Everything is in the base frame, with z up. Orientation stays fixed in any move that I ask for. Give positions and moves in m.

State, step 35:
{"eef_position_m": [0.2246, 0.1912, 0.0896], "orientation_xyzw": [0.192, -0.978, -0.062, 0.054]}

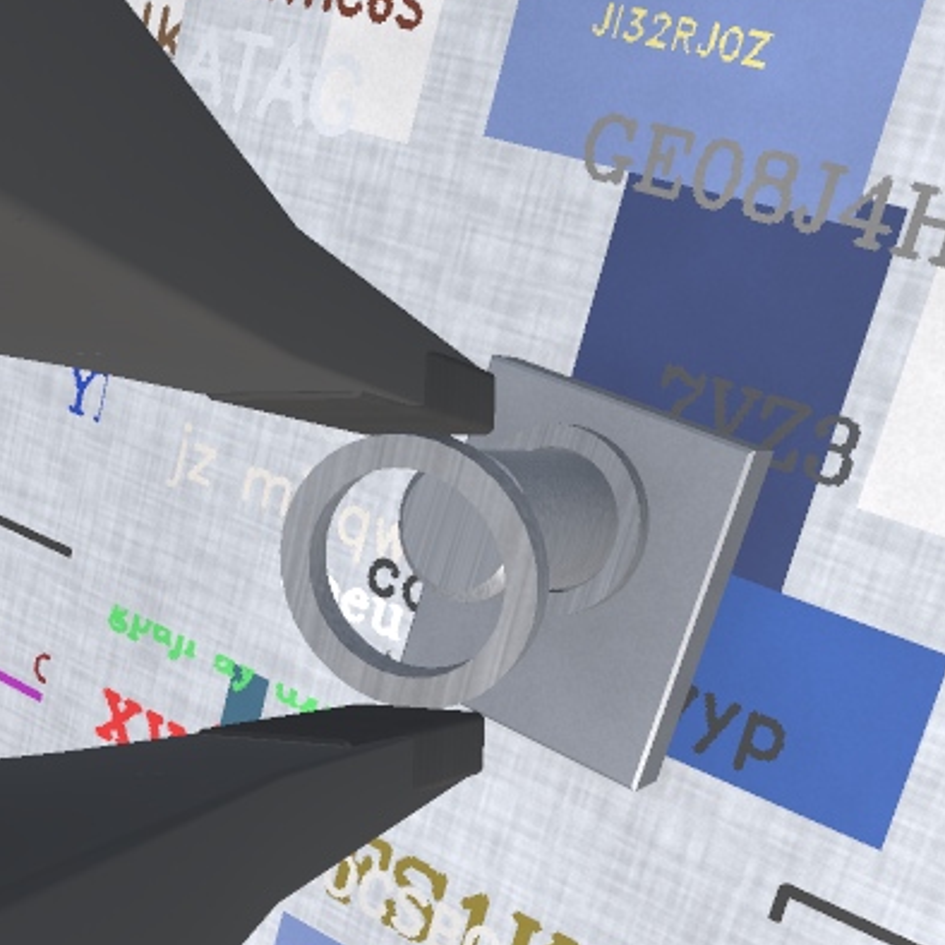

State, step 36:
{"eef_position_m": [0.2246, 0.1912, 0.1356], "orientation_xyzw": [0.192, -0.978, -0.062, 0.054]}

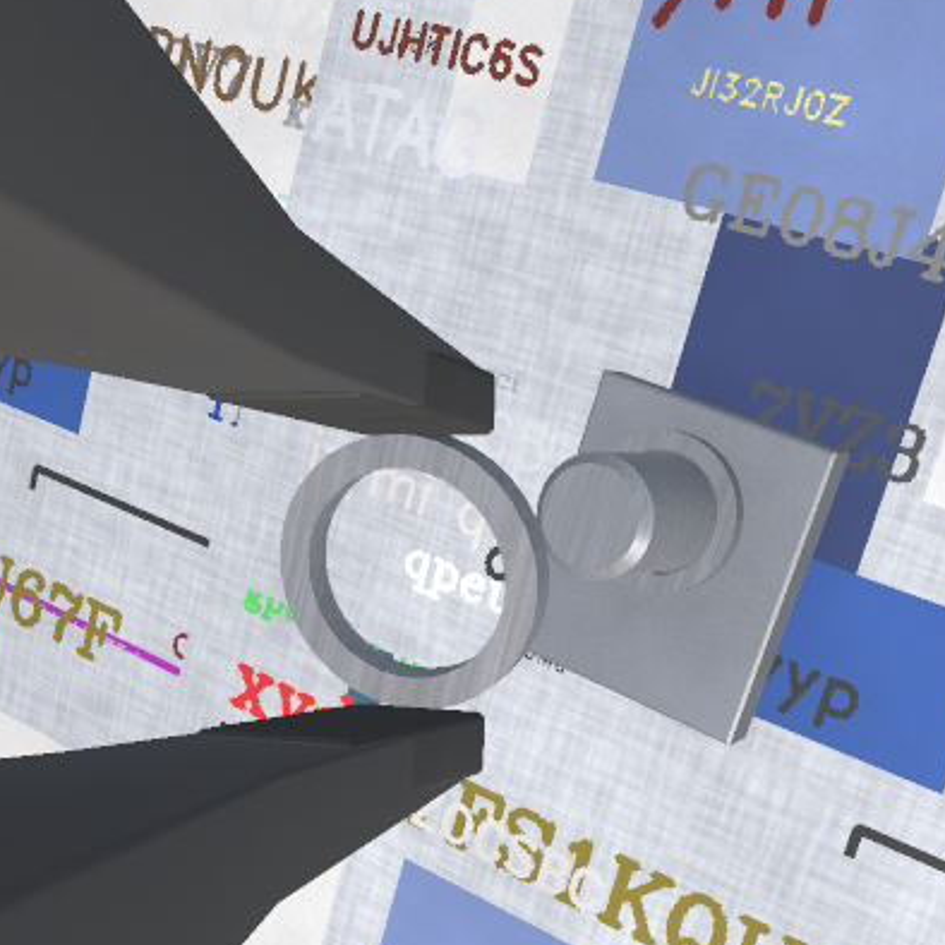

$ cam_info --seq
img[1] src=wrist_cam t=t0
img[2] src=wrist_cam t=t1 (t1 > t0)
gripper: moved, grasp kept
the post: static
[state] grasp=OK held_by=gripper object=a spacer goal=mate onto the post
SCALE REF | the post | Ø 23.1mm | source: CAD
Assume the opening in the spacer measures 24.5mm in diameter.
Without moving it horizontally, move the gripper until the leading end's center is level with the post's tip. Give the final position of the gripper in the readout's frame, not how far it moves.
[0.2246, 0.1912, 0.0463]
